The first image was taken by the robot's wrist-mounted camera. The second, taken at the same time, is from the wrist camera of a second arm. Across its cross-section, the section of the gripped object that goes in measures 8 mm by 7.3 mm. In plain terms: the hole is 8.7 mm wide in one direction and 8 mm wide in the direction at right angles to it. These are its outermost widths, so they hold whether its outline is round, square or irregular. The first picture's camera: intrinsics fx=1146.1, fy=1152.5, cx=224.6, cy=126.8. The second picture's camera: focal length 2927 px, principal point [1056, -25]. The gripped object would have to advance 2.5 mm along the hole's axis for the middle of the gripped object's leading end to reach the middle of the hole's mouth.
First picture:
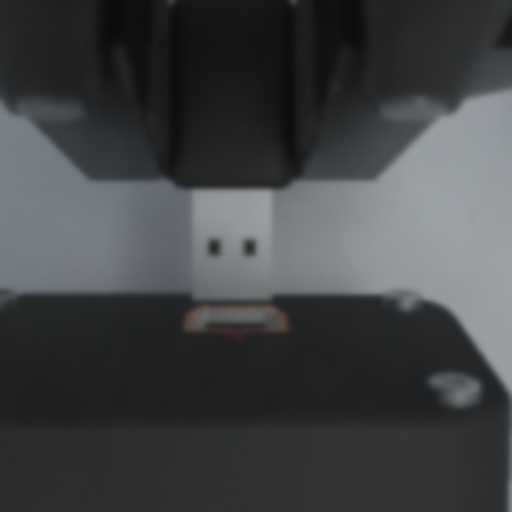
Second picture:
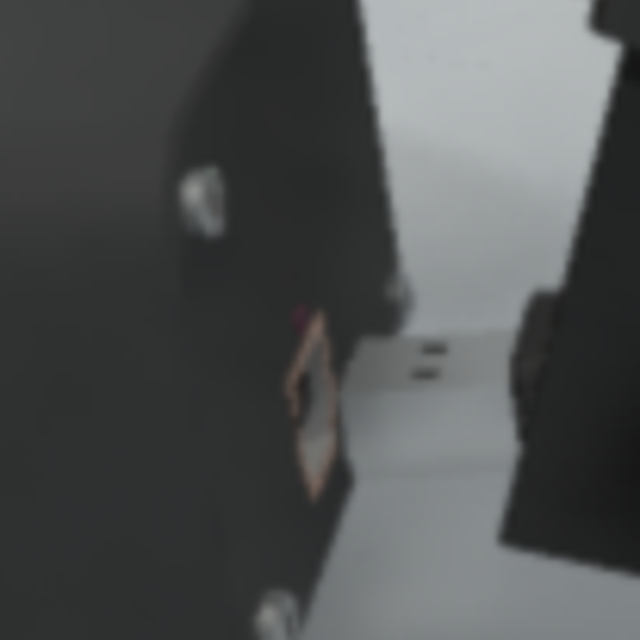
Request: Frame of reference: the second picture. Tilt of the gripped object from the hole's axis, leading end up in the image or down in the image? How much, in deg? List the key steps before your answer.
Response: Leading end at [353, 414]
10 mm back along its center line: [499, 404]
If it were straight, that would be at [499, 404]
The difference has a component of 0.0 px down in the image
At about 14.74 px/mm, that's 0.0 / 14.74 = 0.0 mm
Its tail end leans asin(0.0 / 10) = 0° that way
Answer: 0 deg
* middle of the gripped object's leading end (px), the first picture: [232, 292]
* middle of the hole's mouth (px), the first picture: [235, 317]
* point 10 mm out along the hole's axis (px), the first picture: [235, 224]
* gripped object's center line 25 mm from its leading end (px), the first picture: [232, 55]
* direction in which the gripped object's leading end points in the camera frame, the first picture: [0.00, 0.99, 0.11]
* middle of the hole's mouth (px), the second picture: [314, 409]
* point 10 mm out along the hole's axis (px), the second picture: [461, 399]
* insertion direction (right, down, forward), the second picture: [-1.00, 0.06, -0.02]
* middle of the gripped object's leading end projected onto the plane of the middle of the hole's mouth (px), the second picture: [317, 416]
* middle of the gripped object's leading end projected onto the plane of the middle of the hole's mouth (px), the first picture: [232, 315]
